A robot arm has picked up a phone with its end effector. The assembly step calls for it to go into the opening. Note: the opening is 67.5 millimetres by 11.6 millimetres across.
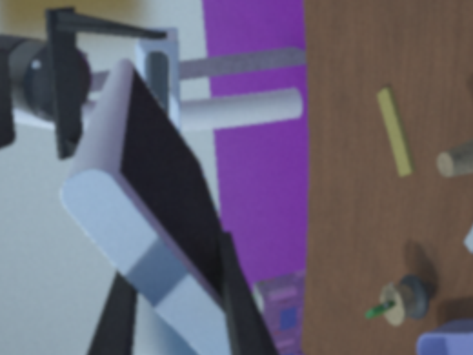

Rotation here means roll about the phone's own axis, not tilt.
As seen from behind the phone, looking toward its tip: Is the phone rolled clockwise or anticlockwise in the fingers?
anticlockwise
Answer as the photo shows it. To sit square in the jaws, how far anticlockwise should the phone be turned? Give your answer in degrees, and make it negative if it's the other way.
-32
